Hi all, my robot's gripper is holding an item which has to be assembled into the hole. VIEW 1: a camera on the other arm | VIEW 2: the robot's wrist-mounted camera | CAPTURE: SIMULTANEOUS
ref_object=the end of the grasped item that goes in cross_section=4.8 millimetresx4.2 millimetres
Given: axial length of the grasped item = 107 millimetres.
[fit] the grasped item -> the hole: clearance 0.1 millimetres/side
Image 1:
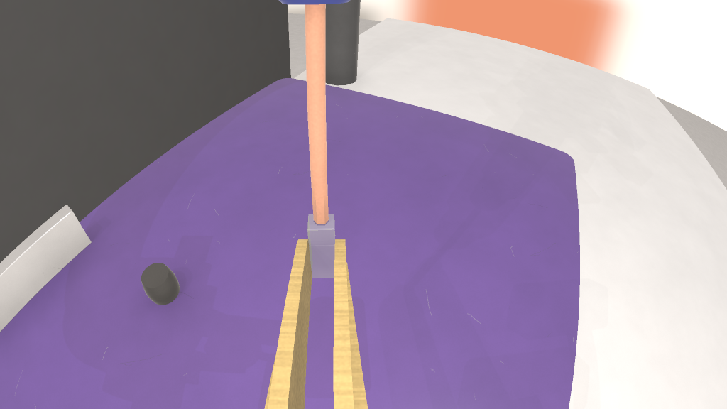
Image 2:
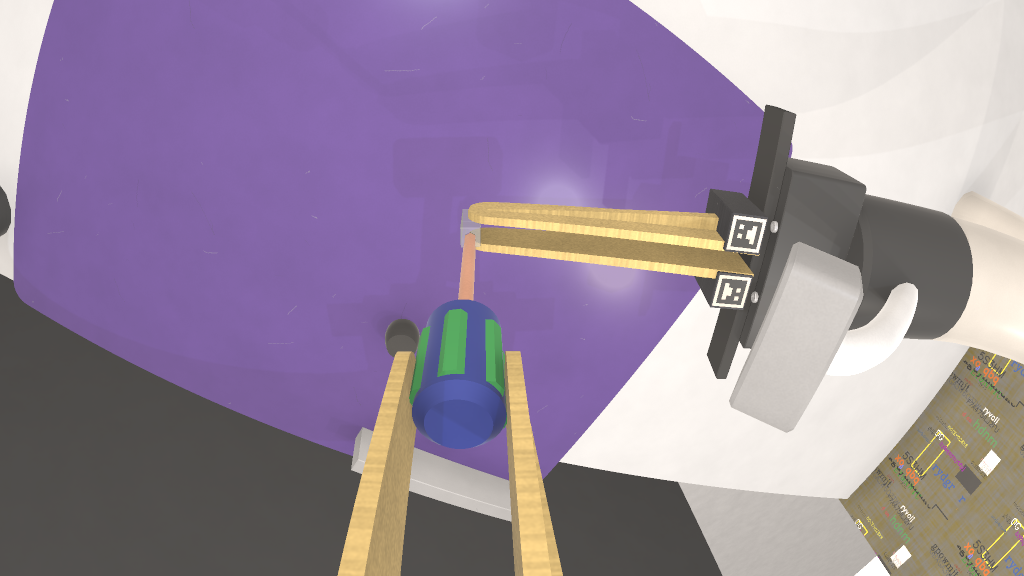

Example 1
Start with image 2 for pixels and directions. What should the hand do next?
It's lined up and straight, so push it straight in.
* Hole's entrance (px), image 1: [321, 221]
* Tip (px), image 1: [321, 220]
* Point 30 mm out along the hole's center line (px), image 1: [317, 136]
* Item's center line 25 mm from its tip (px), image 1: [318, 152]
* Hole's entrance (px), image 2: [470, 237]
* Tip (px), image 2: [470, 238]
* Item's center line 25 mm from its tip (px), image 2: [468, 264]
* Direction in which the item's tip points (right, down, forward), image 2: [-0.06, -0.48, 0.88]
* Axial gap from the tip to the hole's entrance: 0.2 mm
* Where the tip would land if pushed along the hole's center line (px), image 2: [470, 237]
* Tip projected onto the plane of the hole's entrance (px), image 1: [321, 221]
